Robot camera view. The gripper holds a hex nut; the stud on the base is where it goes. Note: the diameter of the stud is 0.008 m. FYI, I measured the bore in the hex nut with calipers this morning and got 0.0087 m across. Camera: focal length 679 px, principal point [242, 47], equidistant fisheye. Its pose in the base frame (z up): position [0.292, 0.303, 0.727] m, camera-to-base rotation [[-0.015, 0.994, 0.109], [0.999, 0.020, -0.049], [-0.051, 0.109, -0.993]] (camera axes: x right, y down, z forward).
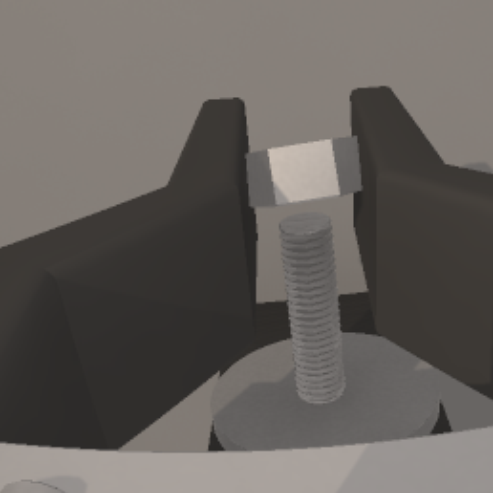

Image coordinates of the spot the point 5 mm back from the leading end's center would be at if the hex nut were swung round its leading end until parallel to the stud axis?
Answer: [304, 160]
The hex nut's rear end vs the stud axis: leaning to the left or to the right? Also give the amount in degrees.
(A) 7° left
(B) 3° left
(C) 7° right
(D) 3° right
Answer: B
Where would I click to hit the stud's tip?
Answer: [304, 221]
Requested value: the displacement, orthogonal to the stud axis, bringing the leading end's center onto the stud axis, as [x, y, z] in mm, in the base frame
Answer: [0.1, -0.7, -13.1]
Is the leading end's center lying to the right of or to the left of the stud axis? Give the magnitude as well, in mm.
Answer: 0.7 mm right
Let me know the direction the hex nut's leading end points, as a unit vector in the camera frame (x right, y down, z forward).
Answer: [0.15, 0.97, -0.18]
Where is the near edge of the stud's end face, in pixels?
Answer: [305, 230]
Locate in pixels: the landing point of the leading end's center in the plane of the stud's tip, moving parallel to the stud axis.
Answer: [313, 256]
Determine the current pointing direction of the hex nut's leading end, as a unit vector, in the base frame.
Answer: [0.94, 0.18, 0.27]
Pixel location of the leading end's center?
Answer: [308, 199]
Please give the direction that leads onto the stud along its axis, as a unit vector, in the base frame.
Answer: [0.99, 0.13, 0.00]
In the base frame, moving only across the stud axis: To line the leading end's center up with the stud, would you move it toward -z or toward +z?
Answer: -z
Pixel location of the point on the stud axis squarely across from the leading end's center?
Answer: [299, 169]
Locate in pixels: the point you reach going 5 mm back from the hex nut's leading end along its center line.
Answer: [301, 159]
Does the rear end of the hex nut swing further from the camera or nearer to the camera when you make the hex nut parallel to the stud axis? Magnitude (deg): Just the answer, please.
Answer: 16° nearer
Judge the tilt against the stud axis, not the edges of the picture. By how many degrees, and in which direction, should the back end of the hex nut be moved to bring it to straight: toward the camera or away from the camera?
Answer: 16°, toward the camera
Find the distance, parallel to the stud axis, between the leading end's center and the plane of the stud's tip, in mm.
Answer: 7.9 mm
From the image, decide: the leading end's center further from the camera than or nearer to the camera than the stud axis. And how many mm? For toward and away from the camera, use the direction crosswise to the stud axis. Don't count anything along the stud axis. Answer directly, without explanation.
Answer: 13.1 mm nearer
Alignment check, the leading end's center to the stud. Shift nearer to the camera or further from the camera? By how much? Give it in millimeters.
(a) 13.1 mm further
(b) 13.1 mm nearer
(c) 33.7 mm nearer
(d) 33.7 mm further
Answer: a
